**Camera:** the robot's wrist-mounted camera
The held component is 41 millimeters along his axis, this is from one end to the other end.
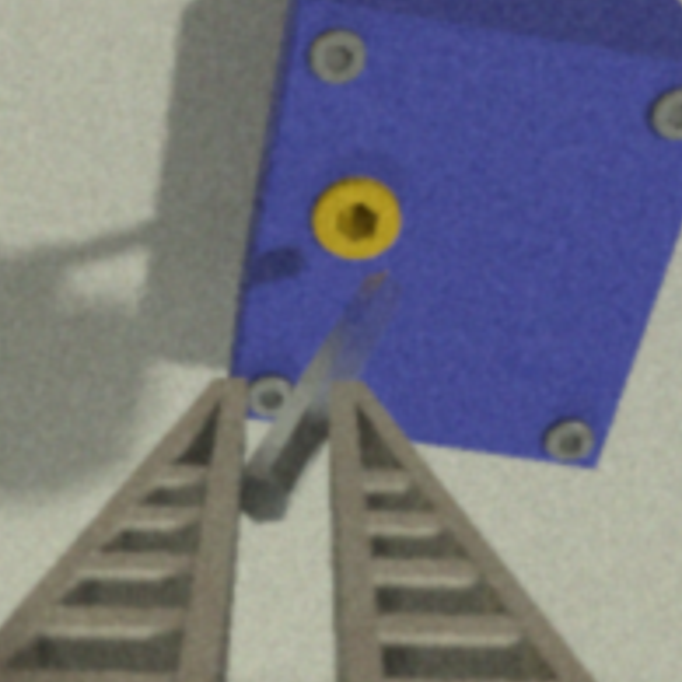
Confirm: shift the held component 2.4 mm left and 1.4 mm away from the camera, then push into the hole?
No. Tilt the held component's rear end 15.1° right and 9.3° away from the camera, pivoting on its tip. Then make that move, and guide it straight in.
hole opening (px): [356, 223]
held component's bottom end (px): [383, 290]
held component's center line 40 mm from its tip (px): [264, 493]
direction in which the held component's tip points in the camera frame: [0.29, -0.32, 0.90]
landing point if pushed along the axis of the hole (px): [376, 211]
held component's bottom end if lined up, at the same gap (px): [361, 303]
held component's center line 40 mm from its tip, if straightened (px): [407, 565]
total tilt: 17.7°
